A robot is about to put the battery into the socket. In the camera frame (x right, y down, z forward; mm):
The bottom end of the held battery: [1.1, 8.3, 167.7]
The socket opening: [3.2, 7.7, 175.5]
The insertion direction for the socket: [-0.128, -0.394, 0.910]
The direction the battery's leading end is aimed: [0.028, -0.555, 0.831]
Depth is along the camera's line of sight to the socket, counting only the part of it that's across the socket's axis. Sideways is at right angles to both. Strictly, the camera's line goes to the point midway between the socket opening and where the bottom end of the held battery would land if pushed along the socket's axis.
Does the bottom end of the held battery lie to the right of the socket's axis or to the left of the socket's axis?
left

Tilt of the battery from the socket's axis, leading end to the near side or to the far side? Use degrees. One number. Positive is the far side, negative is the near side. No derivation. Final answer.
-8

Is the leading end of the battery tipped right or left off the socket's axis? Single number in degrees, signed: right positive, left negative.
11

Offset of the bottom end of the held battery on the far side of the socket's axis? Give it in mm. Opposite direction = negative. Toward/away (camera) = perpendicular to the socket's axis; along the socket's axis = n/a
-3.3
